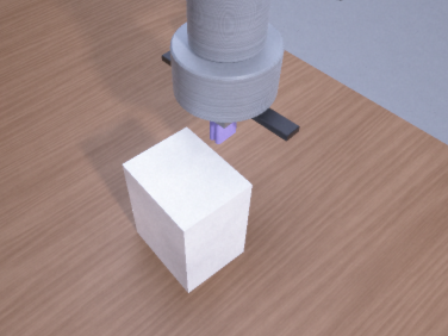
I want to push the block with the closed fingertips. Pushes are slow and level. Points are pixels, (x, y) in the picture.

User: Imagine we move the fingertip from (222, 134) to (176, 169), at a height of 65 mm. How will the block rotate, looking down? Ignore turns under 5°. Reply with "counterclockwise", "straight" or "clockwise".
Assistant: counterclockwise
